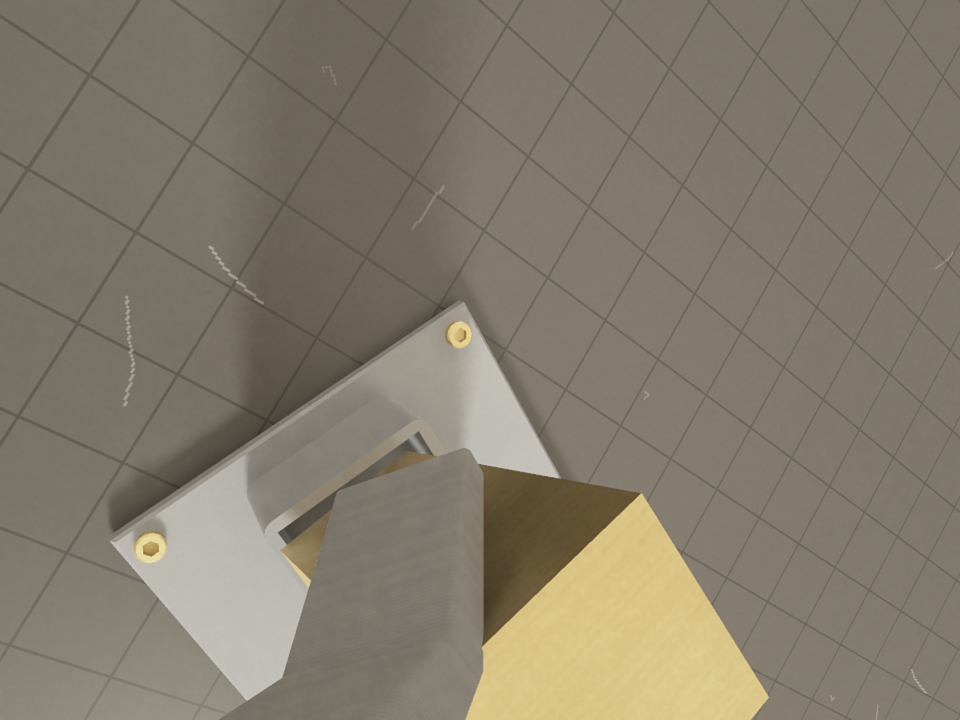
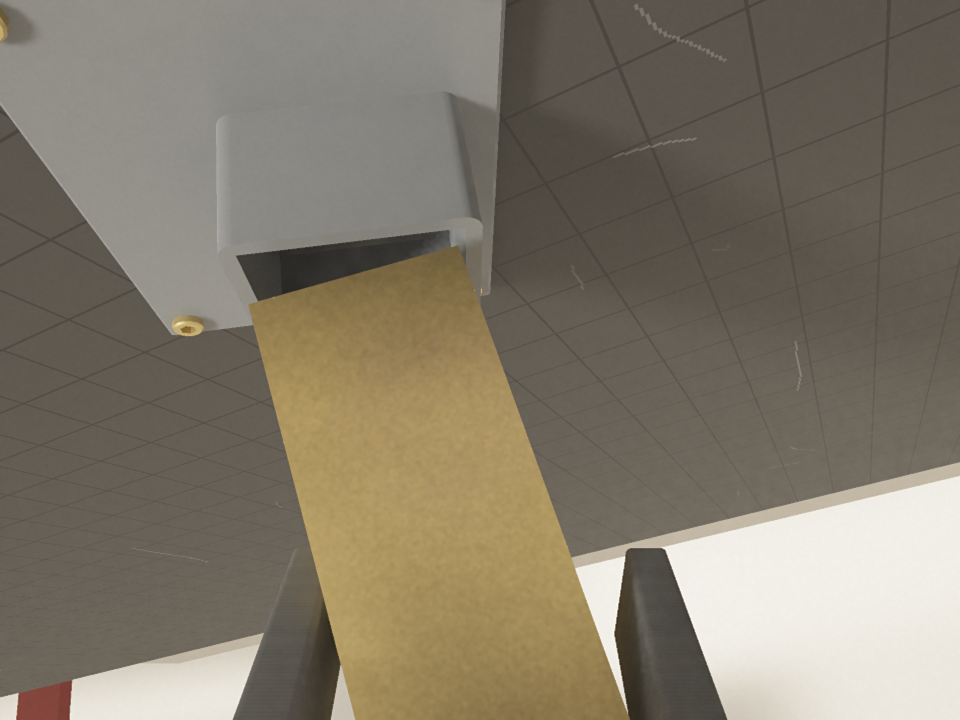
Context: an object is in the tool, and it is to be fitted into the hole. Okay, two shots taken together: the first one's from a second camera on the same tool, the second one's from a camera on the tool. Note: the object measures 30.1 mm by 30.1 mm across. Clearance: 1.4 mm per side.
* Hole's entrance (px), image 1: (392, 542)
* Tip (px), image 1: (388, 558)
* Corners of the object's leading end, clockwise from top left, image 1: (280, 550), (405, 450), (485, 566), (371, 670)
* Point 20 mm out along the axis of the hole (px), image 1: (427, 584)
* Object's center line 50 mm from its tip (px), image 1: (502, 627)
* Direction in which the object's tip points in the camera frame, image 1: [-0.42, 0.05, 0.91]
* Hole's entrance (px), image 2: (365, 299)
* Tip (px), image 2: (366, 315)
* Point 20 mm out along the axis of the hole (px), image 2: (377, 412)
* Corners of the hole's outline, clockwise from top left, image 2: (235, 255), (465, 227), (465, 333), (285, 357)
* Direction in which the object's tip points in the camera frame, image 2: [-0.32, -0.90, 0.30]
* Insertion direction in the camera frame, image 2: [-0.16, -0.89, 0.43]
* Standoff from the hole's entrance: 4.4 mm
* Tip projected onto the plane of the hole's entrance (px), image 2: (363, 291)
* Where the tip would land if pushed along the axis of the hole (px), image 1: (382, 550)
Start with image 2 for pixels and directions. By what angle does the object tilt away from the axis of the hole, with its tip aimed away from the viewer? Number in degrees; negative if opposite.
-6
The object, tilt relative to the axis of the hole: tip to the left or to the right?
Left
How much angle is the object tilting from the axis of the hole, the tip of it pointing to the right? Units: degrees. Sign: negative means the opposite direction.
-10
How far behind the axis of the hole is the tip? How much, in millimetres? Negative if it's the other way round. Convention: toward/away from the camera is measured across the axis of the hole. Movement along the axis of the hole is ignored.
-2.5
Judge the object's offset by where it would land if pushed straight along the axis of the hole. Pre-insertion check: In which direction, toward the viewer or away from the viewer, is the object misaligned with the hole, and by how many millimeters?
Toward the viewer, 2.5 mm
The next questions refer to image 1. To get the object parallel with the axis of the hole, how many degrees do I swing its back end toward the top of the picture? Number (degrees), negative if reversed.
-12
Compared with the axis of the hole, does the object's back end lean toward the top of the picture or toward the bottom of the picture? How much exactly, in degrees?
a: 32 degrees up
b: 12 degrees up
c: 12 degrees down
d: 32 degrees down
b
